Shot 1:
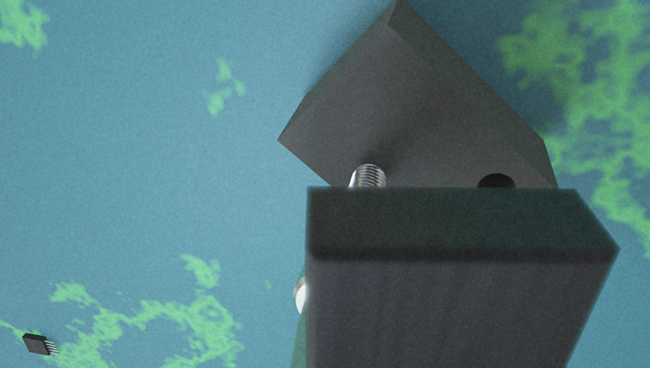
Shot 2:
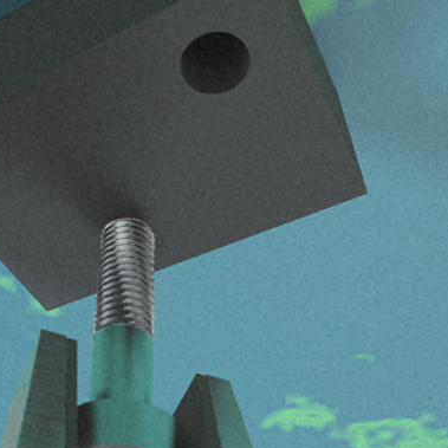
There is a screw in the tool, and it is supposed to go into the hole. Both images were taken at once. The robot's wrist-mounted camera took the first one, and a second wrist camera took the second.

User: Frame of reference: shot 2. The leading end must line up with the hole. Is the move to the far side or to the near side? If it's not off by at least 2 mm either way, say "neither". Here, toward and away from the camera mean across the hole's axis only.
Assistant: Near side
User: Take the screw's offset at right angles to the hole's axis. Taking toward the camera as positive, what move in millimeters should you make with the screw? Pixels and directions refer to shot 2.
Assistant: 33 mm
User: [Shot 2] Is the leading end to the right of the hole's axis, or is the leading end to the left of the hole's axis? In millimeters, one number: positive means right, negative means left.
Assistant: -15
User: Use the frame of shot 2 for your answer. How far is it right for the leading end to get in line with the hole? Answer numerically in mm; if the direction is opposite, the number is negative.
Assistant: 15
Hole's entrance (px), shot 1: (496, 189)
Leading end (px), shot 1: (369, 177)
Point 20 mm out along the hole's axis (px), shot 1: (501, 232)
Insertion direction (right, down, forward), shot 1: [0.21, -0.54, 0.81]
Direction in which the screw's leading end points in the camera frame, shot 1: [0.21, -0.54, 0.81]
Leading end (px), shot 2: (127, 236)
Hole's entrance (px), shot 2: (215, 63)
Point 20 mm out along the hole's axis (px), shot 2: (222, 139)
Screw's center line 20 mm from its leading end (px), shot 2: (124, 316)
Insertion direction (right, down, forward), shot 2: [0.07, -0.72, 0.70]
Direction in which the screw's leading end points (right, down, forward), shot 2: [0.07, -0.72, 0.70]
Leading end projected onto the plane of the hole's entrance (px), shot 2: (128, 225)
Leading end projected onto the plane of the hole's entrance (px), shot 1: (371, 172)
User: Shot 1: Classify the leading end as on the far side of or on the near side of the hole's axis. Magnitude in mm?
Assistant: 3 mm to the near side
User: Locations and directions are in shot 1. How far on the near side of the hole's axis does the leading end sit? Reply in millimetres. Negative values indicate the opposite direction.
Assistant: 3
